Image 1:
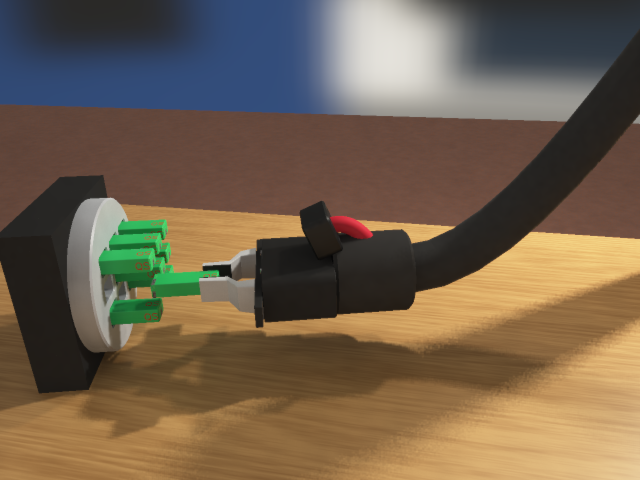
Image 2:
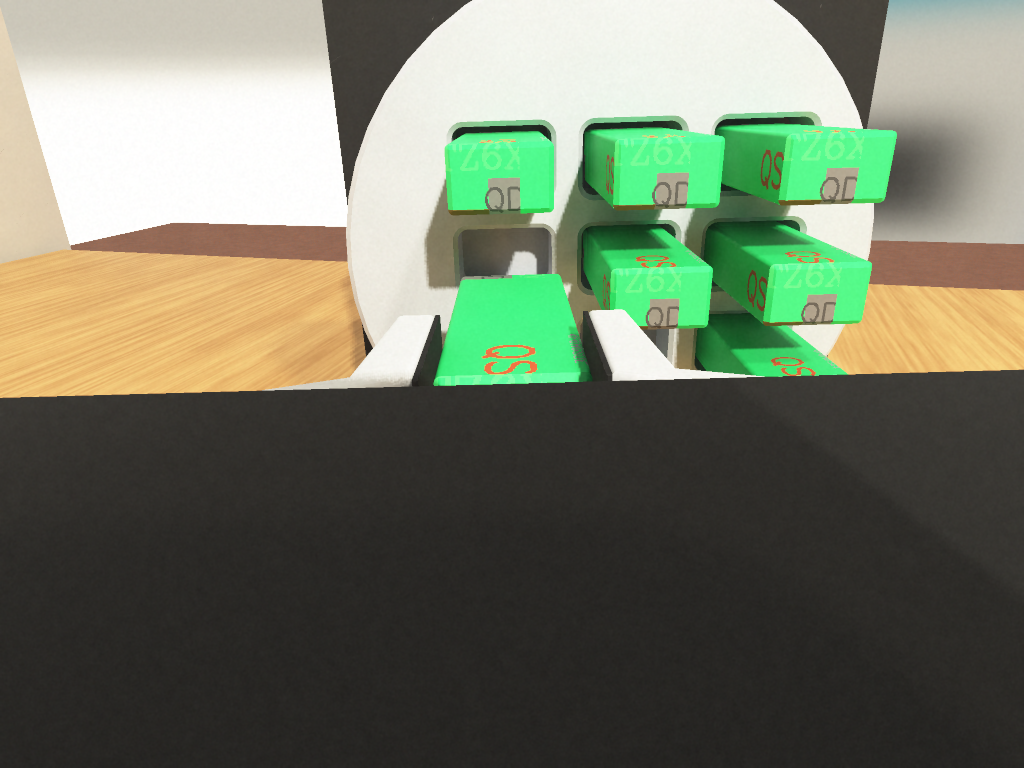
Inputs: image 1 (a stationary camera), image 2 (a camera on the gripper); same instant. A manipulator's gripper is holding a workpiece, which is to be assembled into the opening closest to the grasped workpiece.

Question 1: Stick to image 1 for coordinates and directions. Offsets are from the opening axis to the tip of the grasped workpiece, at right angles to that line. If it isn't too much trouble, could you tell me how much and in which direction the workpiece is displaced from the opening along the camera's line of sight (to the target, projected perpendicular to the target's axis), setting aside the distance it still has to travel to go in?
1.8 mm away from the camera
